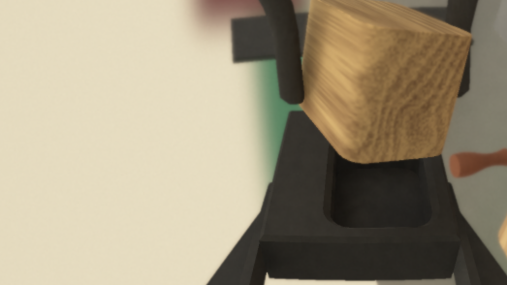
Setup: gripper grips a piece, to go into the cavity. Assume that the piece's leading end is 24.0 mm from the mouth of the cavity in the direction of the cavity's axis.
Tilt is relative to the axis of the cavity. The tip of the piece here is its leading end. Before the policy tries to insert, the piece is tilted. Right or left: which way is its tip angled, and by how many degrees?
Left, 9 degrees
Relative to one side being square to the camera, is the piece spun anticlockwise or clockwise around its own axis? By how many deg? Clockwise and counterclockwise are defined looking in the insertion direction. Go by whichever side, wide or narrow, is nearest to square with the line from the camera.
31° anticlockwise
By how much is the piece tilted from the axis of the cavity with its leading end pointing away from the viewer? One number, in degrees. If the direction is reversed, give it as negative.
-11
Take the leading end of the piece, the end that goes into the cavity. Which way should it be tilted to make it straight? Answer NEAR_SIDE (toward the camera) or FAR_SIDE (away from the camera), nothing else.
FAR_SIDE
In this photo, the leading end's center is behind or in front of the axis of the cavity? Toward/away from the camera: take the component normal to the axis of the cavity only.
In front
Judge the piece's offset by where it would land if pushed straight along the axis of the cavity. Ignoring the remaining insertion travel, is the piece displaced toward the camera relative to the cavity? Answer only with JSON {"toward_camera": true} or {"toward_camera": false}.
{"toward_camera": true}
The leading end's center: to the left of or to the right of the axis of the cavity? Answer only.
Left
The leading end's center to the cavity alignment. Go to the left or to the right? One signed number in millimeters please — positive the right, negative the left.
4.4
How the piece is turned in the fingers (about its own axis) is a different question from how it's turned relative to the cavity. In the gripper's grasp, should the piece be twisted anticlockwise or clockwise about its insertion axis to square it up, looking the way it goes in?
Clockwise
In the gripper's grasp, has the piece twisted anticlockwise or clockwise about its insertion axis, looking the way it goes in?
Anticlockwise
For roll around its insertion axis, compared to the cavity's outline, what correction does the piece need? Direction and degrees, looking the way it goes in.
Clockwise 25°
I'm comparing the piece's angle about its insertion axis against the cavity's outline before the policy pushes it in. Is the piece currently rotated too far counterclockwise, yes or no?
Yes.
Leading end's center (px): (365, 124)
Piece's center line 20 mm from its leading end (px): (379, 52)
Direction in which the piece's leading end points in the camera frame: [-0.16, 0.90, 0.40]
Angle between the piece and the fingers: 12°
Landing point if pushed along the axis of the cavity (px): (365, 189)
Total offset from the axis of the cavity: 8.2 mm
